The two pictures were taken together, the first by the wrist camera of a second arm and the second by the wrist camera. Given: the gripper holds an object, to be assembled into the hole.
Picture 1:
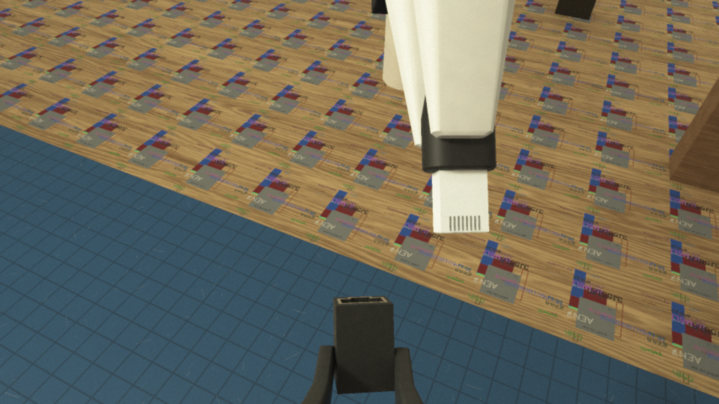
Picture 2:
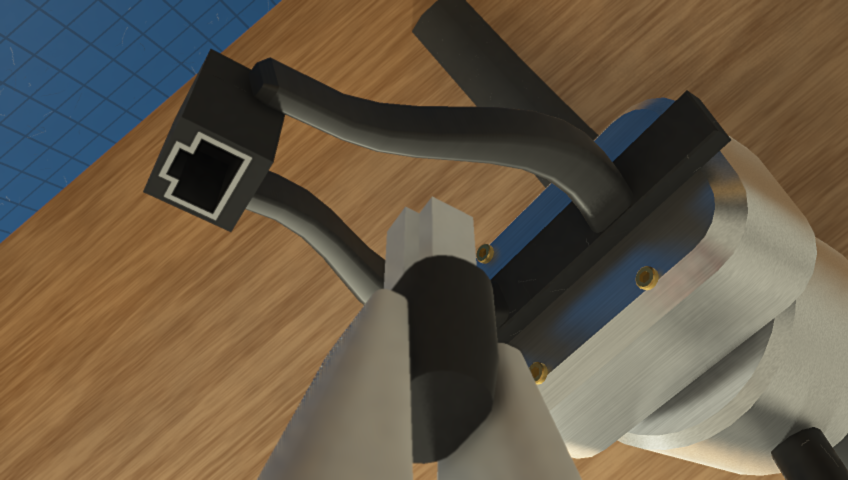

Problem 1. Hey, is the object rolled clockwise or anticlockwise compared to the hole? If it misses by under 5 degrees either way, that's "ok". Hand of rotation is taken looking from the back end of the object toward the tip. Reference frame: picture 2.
ok

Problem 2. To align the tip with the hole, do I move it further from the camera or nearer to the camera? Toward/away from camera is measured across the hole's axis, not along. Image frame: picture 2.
Further
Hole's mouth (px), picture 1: (361, 300)
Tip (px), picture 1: (460, 232)
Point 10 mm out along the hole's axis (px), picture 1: (361, 266)
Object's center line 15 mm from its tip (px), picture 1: (458, 170)
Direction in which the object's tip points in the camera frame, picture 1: [0.02, 1.00, -0.05]
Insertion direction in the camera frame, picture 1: [0.02, 1.00, -0.05]
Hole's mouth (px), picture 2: (207, 177)
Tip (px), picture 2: (430, 235)
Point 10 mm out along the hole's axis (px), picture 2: (194, 213)
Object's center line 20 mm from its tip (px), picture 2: (431, 332)
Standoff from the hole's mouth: 19.9 mm
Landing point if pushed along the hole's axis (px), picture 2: (429, 159)
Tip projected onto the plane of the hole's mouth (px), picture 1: (463, 315)
